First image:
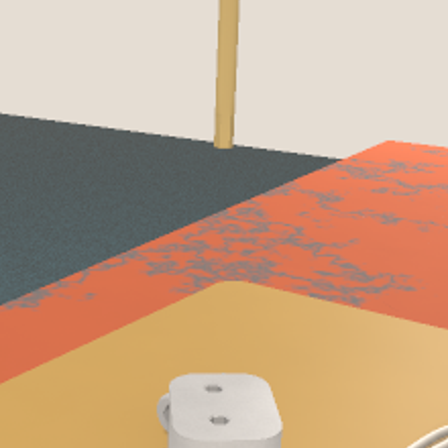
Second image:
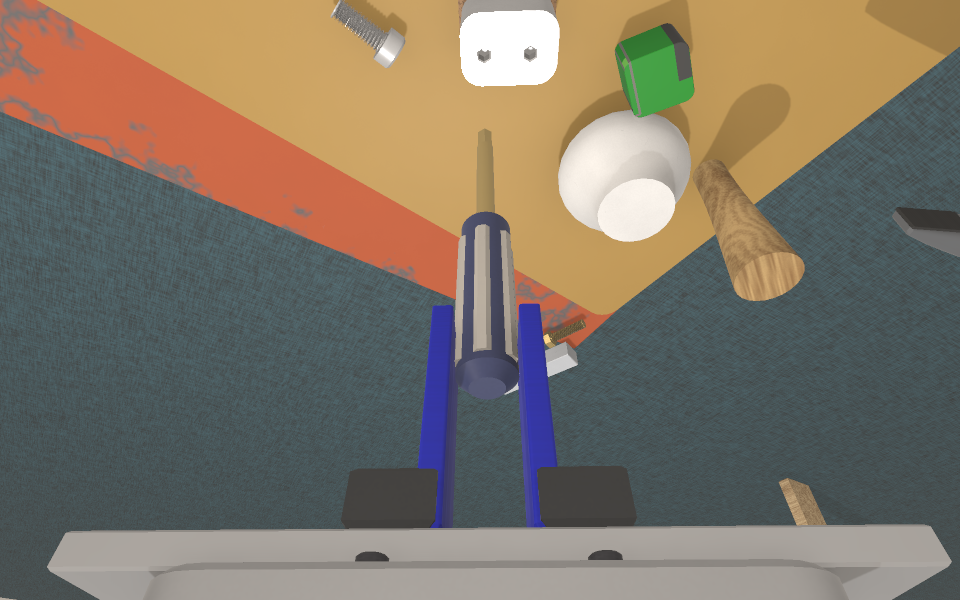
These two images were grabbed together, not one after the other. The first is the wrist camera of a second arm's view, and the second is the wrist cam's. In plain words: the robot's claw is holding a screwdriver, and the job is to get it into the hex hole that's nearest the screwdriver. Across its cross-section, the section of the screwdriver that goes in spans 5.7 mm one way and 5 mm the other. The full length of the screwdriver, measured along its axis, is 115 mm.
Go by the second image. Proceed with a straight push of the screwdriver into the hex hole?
Yes. It's lined up and straight, so push it straight in.

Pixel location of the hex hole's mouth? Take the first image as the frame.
[213, 387]

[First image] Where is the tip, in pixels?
[223, 147]

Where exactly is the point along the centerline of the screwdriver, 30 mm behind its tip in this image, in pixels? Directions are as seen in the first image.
[227, 40]

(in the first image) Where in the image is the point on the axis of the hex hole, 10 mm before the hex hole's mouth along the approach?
[214, 360]

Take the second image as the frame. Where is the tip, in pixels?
[484, 135]

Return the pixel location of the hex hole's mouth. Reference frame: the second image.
[484, 55]

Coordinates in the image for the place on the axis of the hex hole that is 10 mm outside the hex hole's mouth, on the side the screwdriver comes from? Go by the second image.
[484, 63]

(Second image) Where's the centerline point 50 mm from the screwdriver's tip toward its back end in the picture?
[485, 214]

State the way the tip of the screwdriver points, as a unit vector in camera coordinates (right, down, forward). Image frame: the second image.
[0.01, -0.71, 0.70]

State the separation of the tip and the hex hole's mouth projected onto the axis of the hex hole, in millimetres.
79 mm

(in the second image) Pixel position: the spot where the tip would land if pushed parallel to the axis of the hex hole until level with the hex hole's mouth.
[484, 55]

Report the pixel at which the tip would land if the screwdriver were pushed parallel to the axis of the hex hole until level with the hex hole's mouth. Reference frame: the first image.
[213, 387]

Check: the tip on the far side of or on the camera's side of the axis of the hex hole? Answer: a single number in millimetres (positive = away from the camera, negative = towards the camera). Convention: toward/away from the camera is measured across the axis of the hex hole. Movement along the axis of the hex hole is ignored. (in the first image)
0
